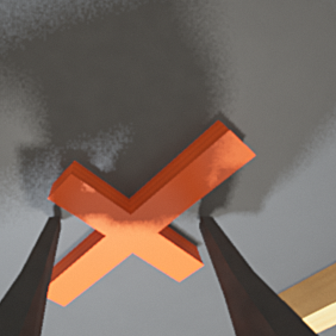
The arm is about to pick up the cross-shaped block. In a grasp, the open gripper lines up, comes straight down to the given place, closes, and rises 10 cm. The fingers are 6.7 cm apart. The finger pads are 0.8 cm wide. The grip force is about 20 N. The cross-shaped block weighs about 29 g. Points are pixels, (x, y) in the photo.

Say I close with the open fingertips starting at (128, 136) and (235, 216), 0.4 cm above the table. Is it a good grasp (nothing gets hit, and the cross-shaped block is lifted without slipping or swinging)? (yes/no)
yes
